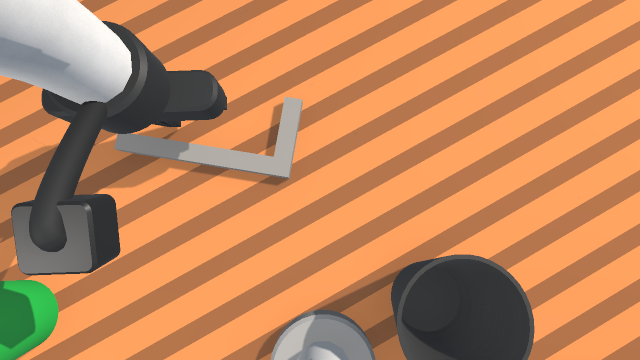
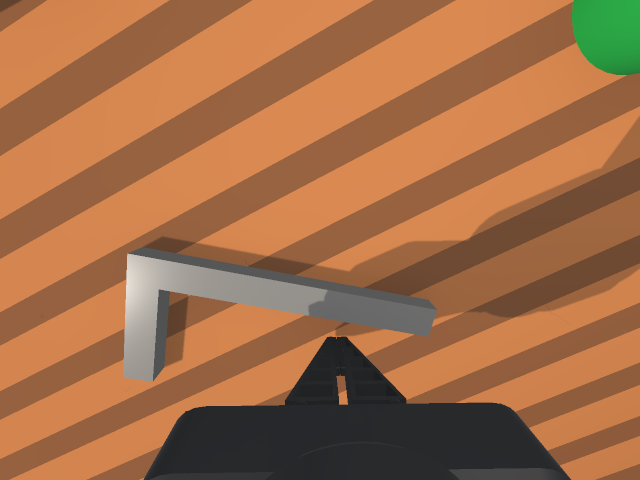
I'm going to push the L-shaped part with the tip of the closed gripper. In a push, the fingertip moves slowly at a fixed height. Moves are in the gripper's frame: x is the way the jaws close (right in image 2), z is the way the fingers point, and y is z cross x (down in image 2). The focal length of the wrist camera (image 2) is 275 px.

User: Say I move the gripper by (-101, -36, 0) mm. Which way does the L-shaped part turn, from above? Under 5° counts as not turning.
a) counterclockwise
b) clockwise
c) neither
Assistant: c

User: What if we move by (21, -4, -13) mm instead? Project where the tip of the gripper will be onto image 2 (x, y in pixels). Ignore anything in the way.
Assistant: (378, 347)
